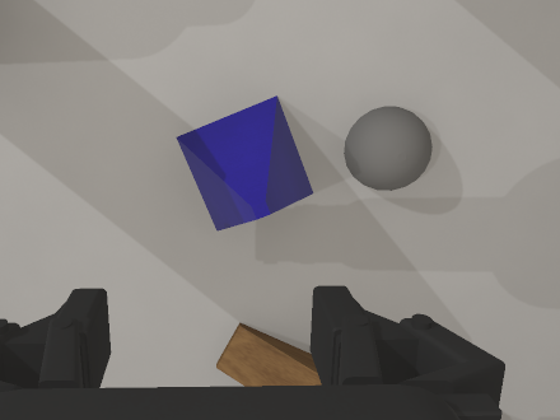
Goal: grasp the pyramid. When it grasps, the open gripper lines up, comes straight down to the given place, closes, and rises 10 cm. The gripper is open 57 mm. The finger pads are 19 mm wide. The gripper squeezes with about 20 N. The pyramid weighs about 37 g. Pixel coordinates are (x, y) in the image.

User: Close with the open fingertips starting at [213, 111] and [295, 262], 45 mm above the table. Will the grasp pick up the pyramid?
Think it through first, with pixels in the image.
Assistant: Way in: clear.
The fingers overlap it by 15 mm from their tips.
Width at the pads: 14 mm
Once gripped, the pads press on it about 20° from head-on.
Weight: about 37 g
Center of mass: [249, 175], 0 mm horizontally from the middle of where it's gripped
The pads can hold that.
Answer: Yes
